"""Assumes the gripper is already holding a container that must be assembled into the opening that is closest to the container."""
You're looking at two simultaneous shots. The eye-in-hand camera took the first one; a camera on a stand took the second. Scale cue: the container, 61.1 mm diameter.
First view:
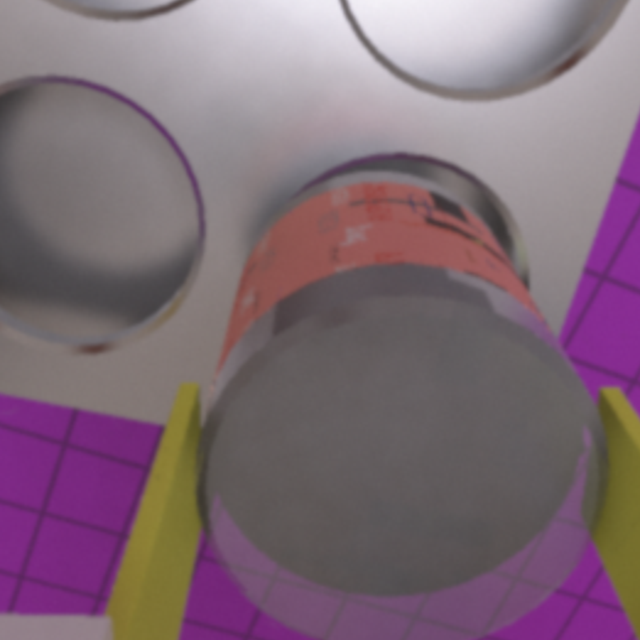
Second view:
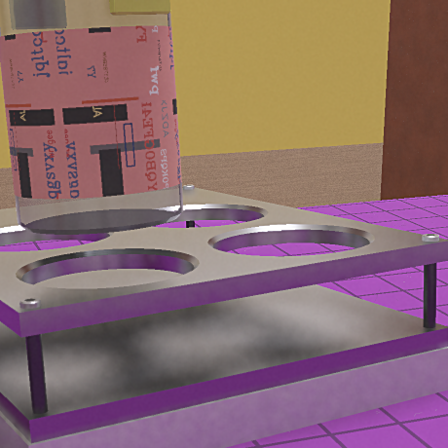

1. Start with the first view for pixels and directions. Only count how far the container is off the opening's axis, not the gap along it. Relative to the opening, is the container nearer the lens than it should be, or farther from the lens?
Nearer
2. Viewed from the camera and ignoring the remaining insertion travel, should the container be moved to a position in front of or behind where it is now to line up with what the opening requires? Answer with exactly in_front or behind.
behind
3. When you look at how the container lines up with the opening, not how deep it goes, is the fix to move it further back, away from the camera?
Yes
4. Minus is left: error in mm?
-5 mm
